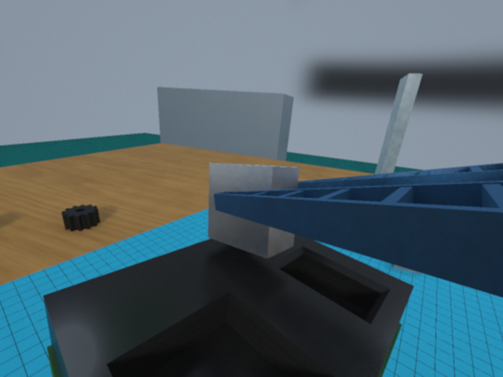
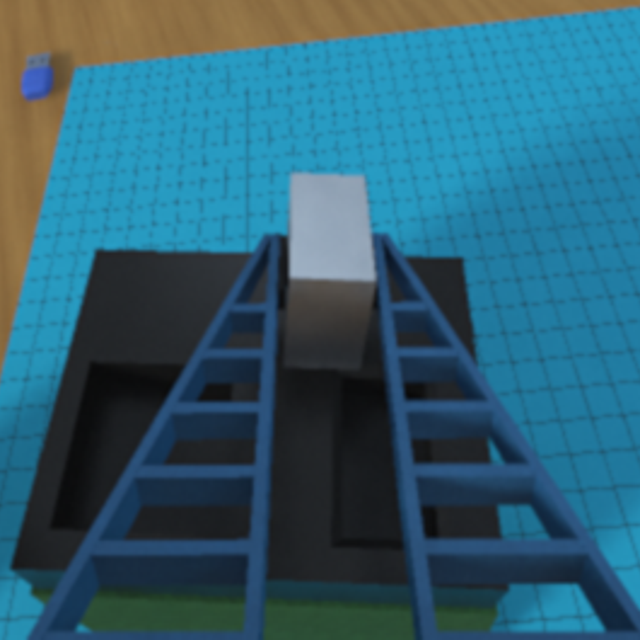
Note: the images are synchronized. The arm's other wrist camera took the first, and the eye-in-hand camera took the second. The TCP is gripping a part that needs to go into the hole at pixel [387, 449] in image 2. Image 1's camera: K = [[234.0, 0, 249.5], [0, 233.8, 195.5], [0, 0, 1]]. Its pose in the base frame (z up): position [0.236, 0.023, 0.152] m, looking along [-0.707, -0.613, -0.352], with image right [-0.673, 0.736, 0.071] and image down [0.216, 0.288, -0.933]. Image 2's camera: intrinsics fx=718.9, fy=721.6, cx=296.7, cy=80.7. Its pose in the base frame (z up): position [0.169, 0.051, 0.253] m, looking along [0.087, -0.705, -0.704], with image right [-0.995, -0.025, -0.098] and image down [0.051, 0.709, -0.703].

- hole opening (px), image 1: (328, 276)
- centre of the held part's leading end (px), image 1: (249, 241)
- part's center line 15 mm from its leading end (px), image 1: (251, 201)
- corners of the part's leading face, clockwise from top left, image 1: (207, 237), (236, 229), (293, 246), (267, 258)
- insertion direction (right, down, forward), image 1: [-0.12, 0.95, 0.30]
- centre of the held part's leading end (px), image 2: (319, 311)
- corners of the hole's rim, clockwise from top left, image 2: (341, 373), (426, 375), (440, 538), (342, 535)
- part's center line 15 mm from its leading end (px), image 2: (325, 266)
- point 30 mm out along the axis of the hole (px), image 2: (399, 388)
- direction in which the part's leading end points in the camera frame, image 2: [-0.06, 0.81, 0.58]
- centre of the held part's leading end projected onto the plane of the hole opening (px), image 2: (319, 323)
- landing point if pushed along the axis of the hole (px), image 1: (247, 255)
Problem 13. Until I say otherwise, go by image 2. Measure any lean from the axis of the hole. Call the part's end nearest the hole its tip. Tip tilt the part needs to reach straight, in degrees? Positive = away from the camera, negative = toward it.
+10°
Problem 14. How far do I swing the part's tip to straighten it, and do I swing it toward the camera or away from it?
10°, away from the camera
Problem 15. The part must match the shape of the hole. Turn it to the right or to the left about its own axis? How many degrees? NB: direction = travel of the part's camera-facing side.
2 degrees left
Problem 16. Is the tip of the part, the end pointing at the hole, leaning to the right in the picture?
No
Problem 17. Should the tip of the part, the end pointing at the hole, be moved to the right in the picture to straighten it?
Yes
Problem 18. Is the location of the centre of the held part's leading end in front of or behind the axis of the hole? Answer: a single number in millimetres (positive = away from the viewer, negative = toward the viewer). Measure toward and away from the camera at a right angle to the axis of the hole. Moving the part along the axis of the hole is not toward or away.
24.6
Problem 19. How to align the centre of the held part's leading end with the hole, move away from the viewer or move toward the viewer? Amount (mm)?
24.6 mm toward
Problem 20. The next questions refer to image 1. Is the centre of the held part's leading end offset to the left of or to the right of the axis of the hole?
left
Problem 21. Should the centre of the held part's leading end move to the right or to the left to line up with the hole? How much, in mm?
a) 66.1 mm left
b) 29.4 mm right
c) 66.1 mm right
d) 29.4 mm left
b
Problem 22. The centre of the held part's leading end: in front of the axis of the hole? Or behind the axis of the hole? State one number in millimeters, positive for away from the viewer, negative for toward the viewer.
0.1
